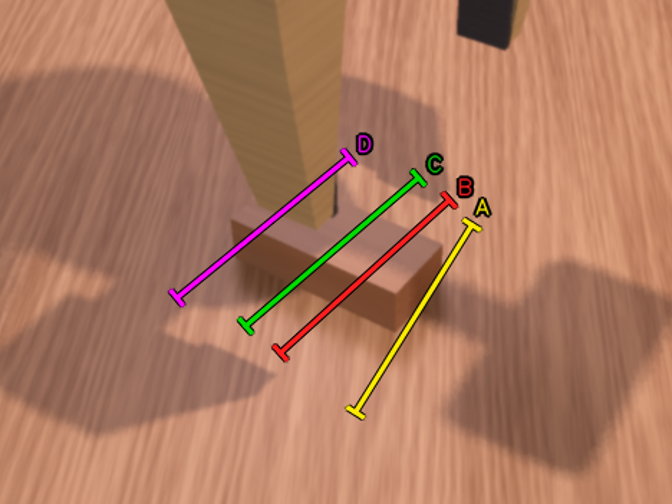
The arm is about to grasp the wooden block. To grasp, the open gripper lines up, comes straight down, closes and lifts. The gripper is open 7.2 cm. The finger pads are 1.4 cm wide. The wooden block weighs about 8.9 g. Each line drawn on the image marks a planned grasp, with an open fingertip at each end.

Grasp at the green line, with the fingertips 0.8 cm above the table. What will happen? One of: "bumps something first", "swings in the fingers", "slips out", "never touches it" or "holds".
holds
